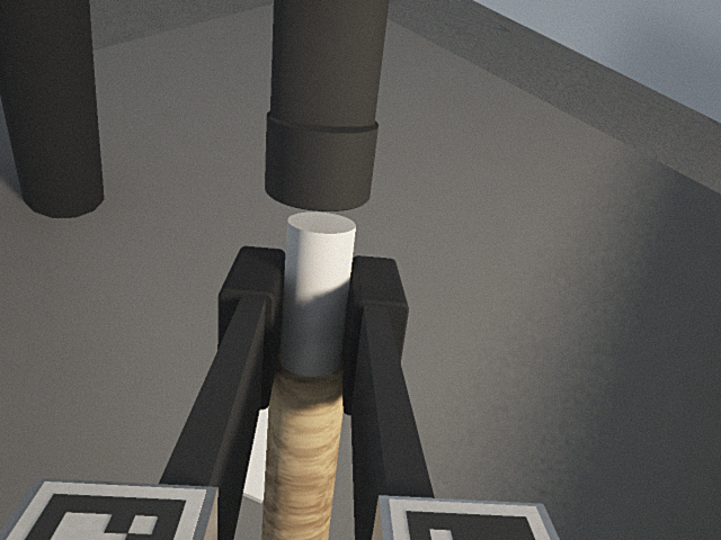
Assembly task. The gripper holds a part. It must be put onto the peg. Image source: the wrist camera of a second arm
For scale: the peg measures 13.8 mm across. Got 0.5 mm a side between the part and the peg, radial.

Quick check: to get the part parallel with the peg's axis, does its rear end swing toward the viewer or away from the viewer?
away

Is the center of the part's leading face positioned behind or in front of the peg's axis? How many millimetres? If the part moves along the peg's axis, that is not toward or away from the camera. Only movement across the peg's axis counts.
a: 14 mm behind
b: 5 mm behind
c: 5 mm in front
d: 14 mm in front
c

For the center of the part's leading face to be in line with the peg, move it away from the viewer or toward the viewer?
away

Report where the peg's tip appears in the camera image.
(321, 222)

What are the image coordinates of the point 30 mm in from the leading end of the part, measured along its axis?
(330, 19)

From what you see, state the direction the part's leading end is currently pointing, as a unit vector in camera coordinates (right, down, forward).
[-0.11, 0.88, 0.46]

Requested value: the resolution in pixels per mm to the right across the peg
4.9

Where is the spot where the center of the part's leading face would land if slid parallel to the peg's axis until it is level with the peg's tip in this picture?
(314, 229)

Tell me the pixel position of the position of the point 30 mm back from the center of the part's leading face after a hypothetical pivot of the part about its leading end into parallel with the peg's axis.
(331, 19)

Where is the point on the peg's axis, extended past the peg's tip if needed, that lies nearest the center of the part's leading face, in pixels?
(324, 186)
